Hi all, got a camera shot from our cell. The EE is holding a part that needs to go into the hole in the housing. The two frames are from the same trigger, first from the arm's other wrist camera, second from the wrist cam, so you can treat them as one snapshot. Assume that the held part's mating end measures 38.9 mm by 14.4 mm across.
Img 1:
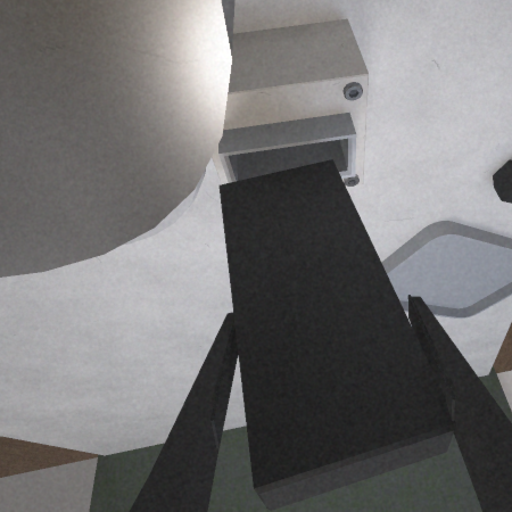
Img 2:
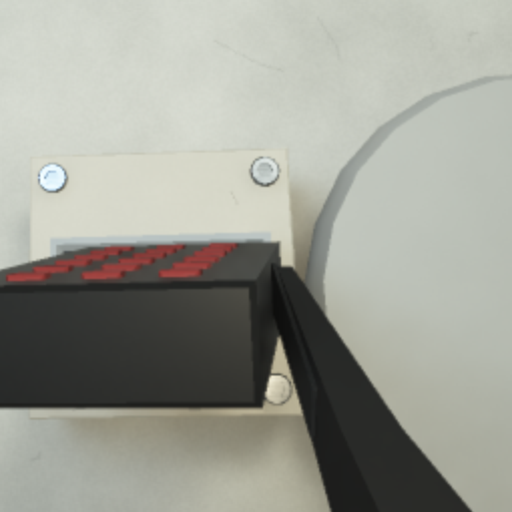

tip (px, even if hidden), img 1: [279, 186]
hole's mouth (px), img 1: [291, 165]
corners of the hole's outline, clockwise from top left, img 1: [228, 158], [348, 140], [348, 173], [238, 189]
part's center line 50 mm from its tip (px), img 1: [314, 309]
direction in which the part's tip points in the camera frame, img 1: [-0.24, -0.62, 0.75]
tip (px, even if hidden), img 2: [184, 280]
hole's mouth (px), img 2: [160, 288]
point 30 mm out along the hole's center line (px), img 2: [153, 277]
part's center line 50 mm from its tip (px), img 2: [142, 309]
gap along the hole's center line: 8 mm
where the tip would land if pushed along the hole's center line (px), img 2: [185, 282]
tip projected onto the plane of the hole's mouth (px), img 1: [277, 169]

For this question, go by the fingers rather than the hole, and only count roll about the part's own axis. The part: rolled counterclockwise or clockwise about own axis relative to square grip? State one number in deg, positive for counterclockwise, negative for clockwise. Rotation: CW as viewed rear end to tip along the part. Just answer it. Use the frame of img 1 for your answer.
1.4

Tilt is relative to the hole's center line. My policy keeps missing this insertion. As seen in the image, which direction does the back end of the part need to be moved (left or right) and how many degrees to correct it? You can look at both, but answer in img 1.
Left, 6.3 degrees

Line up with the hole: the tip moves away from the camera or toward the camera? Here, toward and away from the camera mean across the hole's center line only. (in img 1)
toward

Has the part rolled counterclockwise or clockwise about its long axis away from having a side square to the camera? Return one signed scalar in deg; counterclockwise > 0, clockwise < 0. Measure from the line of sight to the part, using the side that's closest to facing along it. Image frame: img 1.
-3.8

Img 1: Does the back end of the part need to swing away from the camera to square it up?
Yes

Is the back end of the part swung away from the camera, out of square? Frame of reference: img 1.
No
